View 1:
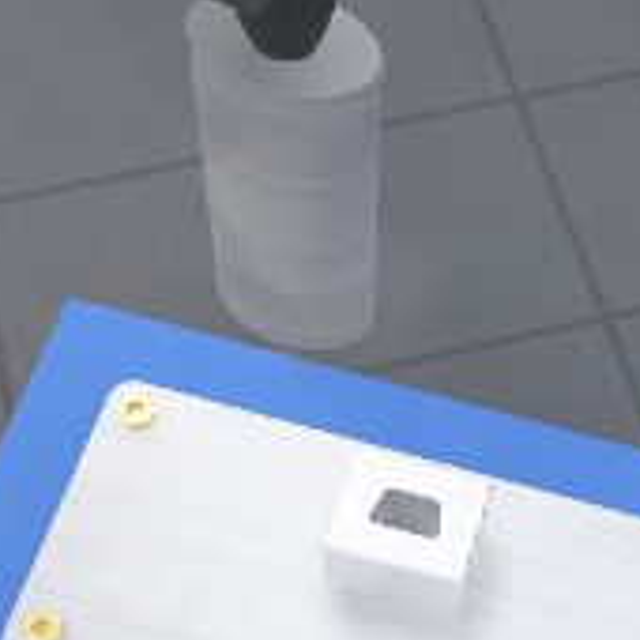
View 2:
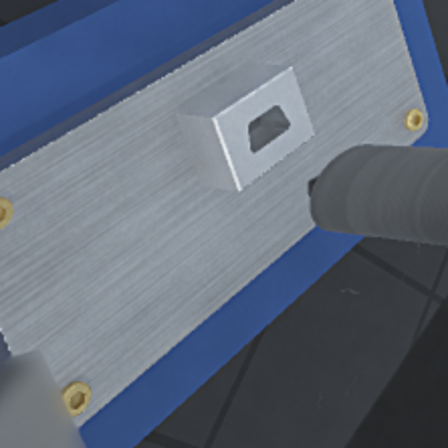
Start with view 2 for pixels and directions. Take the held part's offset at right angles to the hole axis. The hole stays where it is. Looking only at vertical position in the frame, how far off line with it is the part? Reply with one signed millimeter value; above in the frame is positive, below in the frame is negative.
-8.5 mm
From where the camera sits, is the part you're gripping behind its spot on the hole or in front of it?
In front
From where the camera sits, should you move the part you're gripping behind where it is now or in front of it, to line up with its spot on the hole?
Behind
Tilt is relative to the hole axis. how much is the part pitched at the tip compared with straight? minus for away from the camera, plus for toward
-2°
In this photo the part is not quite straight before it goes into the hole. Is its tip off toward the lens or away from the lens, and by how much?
Away from the lens, 2°
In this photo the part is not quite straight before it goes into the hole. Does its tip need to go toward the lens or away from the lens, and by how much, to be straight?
Toward the lens, 2°
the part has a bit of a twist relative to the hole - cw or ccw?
cw
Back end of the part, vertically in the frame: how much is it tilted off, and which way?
3°, up
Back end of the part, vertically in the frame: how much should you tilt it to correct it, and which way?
3°, down
